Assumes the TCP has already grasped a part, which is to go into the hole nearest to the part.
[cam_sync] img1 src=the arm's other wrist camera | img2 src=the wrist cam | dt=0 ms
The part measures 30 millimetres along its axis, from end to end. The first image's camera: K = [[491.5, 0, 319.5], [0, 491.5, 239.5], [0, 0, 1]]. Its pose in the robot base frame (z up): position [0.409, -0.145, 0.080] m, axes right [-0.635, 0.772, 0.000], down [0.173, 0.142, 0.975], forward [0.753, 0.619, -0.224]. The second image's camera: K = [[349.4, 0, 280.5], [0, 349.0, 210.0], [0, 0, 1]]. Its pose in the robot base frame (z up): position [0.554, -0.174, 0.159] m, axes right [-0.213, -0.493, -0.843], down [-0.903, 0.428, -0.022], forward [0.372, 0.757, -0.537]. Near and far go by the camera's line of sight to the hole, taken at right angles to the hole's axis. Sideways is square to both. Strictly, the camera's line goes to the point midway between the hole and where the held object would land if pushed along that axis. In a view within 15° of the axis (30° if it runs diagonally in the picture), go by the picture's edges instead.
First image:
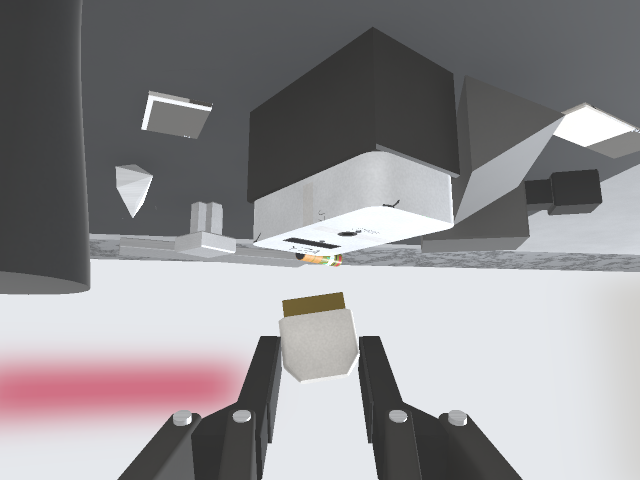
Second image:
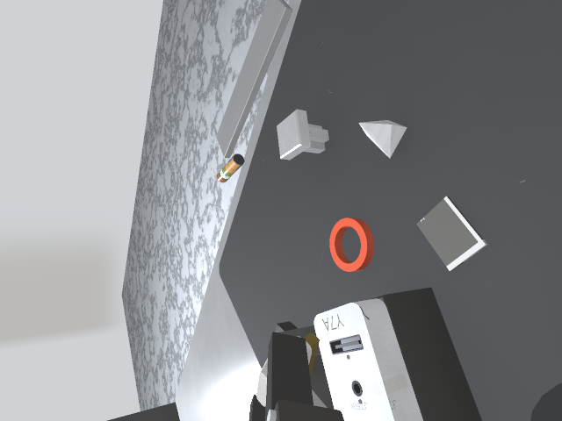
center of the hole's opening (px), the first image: [312, 243]
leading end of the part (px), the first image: [312, 298]
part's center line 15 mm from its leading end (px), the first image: [318, 337]
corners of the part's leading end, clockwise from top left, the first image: [281, 300], [342, 291], [342, 296], [283, 305]
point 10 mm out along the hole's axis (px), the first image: [312, 269]
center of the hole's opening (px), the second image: [345, 345]
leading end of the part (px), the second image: [311, 353]
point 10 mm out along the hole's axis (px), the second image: [329, 349]
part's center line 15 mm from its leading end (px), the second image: [288, 370]
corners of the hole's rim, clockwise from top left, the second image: [330, 342], [359, 335], [362, 348], [332, 353]
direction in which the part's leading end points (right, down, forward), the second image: [0.72, -0.22, 0.66]
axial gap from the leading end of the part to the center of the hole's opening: 21 mm
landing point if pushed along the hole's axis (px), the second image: [345, 345]
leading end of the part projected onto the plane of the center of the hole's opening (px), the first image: [312, 243]
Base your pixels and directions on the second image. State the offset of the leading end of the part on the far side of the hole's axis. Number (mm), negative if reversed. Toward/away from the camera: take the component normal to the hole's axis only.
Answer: 0
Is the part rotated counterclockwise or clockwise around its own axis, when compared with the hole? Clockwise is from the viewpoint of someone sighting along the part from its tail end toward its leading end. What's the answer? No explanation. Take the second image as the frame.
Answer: counterclockwise
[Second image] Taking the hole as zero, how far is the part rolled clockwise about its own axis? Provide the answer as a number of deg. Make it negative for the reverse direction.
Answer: -39
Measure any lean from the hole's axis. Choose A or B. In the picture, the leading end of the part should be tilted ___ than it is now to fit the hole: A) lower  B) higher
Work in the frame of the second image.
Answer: A
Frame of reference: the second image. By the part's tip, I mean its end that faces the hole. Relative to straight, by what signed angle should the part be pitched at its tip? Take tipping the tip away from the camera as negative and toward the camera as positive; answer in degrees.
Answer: +3°
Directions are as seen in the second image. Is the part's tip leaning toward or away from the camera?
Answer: It's leaning away from the camera.
